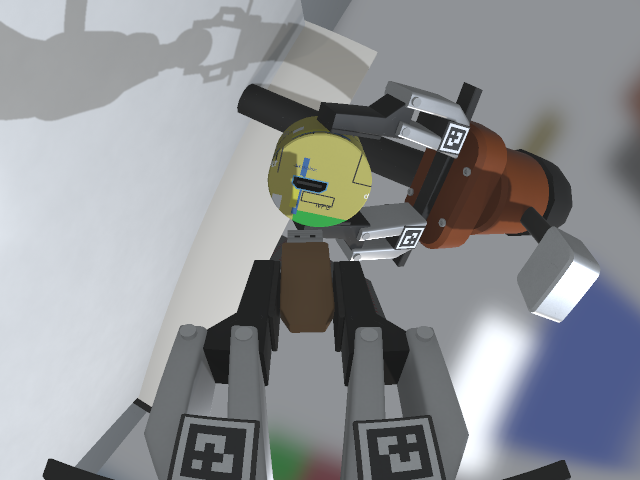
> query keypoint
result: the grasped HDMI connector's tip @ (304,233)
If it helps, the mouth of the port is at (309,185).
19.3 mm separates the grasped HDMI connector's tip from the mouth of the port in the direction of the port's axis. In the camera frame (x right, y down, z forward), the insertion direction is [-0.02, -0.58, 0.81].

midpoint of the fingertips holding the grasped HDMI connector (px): (306,279)
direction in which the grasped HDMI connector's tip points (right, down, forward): [-0.05, -0.67, 0.74]
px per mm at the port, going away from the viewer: 2.0
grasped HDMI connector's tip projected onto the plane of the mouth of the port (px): (305,209)
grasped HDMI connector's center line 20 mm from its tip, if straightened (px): (303,264)
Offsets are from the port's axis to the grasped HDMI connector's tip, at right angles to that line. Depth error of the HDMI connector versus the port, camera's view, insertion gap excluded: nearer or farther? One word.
farther
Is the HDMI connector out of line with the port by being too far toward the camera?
No
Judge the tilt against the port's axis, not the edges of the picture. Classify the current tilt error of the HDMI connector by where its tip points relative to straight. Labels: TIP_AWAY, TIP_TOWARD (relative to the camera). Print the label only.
TIP_TOWARD
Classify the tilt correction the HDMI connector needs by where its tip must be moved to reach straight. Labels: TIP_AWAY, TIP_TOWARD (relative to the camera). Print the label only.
TIP_AWAY
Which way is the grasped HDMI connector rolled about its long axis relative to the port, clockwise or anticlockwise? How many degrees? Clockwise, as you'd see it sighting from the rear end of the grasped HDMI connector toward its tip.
12° anticlockwise
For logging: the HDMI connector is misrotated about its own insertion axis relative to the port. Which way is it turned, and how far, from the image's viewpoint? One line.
counterclockwise 12 degrees
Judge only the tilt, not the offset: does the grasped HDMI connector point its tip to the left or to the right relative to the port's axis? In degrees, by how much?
2° left
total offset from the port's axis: 0.013 m
